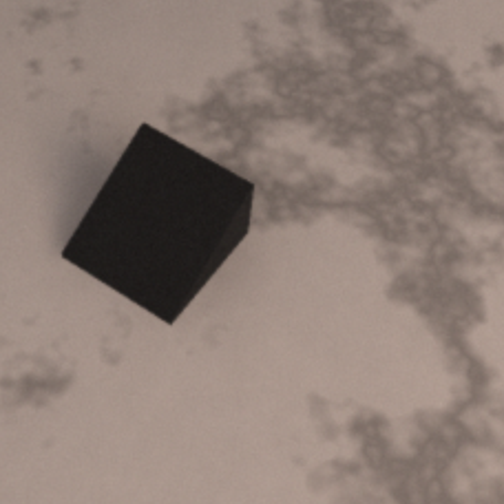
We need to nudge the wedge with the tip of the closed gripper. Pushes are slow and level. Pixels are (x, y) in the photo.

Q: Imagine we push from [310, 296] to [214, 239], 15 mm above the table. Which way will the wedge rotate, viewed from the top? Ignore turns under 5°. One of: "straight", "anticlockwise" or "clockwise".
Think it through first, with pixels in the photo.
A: In the photo, it goes mostly left.
The center of mass is at [167, 215].
The push's line passes through the center of mass.
Pushing left, through the center of mass, slides it with almost no turn.
Answer: straight
